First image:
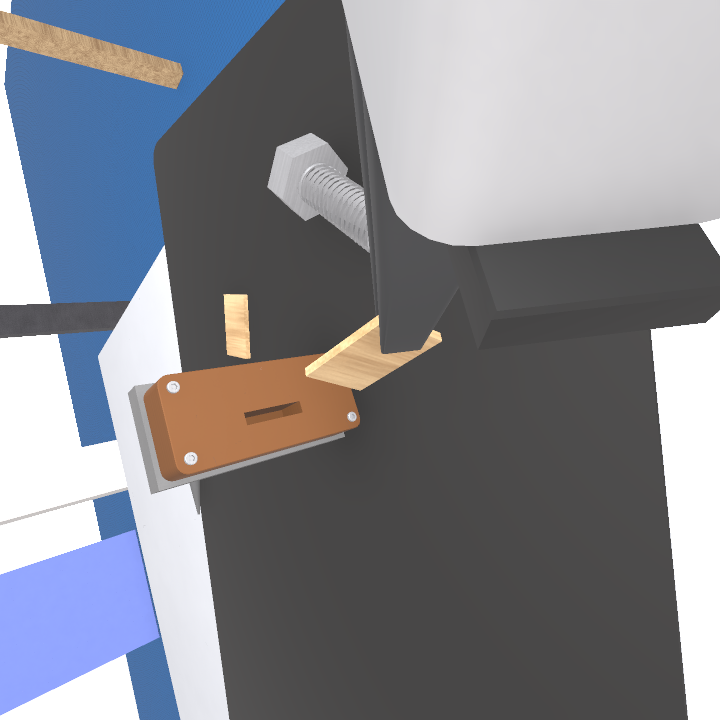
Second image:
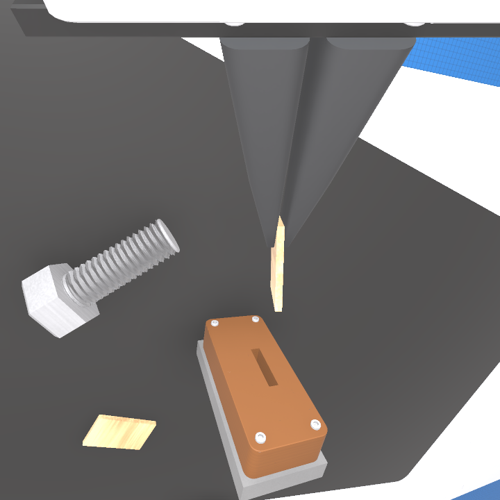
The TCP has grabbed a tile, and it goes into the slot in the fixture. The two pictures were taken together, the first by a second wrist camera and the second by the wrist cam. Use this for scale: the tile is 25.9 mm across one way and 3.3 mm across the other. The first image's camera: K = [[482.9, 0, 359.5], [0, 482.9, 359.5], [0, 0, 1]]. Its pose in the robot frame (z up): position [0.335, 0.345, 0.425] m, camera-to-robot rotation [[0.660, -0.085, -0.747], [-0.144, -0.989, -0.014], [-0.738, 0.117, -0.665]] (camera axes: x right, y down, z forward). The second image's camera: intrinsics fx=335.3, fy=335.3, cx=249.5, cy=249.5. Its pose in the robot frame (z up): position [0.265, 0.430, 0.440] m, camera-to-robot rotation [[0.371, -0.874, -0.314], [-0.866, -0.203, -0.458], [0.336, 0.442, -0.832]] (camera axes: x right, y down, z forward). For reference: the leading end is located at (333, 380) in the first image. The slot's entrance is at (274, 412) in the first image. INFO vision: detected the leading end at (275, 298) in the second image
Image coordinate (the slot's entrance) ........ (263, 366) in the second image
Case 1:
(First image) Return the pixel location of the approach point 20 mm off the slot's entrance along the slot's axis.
(298, 400)
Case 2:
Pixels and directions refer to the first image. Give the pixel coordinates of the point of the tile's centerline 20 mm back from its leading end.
(370, 355)
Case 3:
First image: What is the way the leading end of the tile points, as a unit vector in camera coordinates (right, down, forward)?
[-0.66, 0.44, 0.61]
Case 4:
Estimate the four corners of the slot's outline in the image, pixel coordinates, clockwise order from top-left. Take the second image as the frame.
(250, 349), (259, 348), (278, 384), (269, 386)
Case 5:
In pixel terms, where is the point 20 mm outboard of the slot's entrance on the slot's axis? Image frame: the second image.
(270, 337)
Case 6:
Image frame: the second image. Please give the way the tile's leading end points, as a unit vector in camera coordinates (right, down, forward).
[0.00, 0.94, 0.34]
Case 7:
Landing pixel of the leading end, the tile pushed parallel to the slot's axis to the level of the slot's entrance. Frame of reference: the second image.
(261, 364)
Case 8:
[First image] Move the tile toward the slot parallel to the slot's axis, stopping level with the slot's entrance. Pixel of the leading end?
(276, 409)
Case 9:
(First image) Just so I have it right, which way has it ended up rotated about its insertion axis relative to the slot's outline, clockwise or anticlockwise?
Clockwise
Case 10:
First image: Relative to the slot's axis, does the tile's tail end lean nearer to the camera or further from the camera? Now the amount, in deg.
further, 9 degrees
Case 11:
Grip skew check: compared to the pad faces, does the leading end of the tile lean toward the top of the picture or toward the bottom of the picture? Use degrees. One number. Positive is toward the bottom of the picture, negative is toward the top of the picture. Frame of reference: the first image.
0
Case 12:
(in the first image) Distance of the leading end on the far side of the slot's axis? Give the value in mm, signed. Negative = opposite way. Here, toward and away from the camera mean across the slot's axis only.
1.3
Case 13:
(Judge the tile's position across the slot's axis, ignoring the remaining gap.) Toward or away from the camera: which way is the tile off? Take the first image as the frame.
Away from the camera
